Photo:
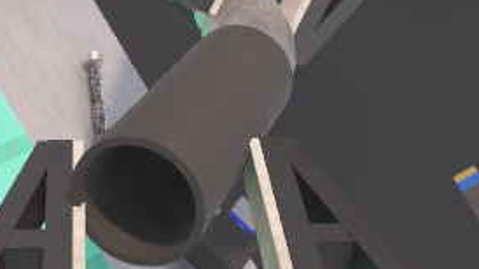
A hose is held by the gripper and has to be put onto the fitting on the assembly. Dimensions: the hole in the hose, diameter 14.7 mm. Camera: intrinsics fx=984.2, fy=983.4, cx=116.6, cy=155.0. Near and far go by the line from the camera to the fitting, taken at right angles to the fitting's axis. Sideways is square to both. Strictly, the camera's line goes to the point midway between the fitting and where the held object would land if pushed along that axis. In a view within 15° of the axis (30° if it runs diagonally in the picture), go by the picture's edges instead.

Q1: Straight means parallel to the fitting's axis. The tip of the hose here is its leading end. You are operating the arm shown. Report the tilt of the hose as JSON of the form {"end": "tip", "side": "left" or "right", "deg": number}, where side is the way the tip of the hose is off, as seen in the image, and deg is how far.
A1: {"end": "tip", "side": "right", "deg": 21}

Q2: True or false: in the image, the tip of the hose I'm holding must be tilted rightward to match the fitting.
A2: False

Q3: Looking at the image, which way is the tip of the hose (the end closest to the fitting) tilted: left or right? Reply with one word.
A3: right

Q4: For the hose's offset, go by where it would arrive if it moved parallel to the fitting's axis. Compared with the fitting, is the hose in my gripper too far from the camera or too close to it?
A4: It's too close to the camera.

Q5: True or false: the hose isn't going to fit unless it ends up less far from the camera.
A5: False

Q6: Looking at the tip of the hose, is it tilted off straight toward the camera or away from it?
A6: Away

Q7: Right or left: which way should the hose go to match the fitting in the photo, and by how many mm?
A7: Right, 3.8 mm

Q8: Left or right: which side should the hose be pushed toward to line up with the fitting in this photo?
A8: right

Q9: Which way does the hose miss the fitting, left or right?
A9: left
